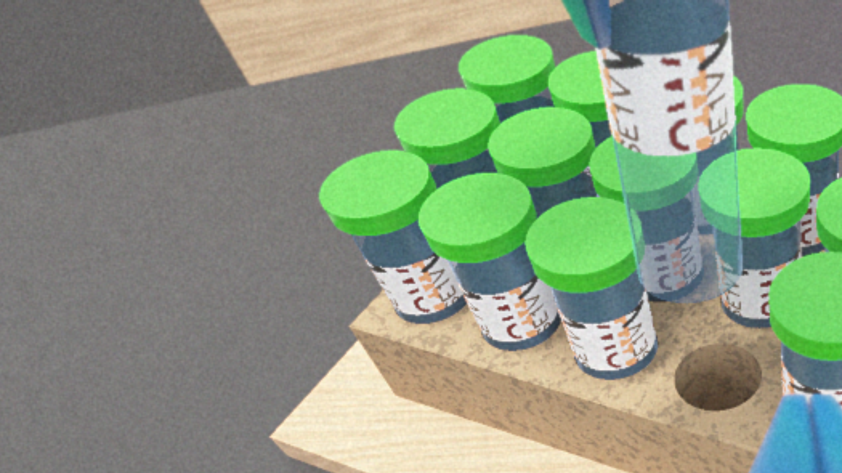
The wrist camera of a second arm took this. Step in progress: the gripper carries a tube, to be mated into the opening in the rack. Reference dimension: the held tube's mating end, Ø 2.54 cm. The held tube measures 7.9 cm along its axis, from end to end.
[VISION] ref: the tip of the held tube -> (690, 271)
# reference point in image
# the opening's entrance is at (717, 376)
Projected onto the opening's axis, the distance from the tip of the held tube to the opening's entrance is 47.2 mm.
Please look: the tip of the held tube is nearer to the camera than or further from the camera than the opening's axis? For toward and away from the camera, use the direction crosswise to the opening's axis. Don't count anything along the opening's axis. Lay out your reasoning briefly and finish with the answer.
Tip at (690, 271), opening at (717, 376)
Gap along the axis ≈ 47.2 mm
Pushed straight in, it lands at (709, 392)
Its miss has a component of 15.1 px nearer to the camera
Scale that way ≈ 2.62 px/mm
Offset = 15.1 / 2.62 = 5.8 mm
So: nearer
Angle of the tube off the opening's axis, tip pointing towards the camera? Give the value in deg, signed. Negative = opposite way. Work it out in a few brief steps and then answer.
If it were straight, the tube would be seen about 48° from end-on
It's seen about 51° from end-on
Its top leans 51 - 48 = 3° further from the camera, so its tip points nearer to the camera
So: 3
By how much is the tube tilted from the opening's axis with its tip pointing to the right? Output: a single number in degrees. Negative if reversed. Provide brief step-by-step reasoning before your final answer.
Tip at (690, 271)
50 mm back along its center line: (666, 68)
If it were straight, that would be at (660, 75)
The difference has a component of 7.1 px to the right
At about 5.18 px/mm, that's 7.1 / 5.18 = 1.4 mm
Its top leans asin(1.4 / 50) = 2° that way, so its tip points to the left
So: -2
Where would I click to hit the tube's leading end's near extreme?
(695, 302)
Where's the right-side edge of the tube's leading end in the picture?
(737, 265)
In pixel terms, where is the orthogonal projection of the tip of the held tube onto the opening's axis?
(700, 253)
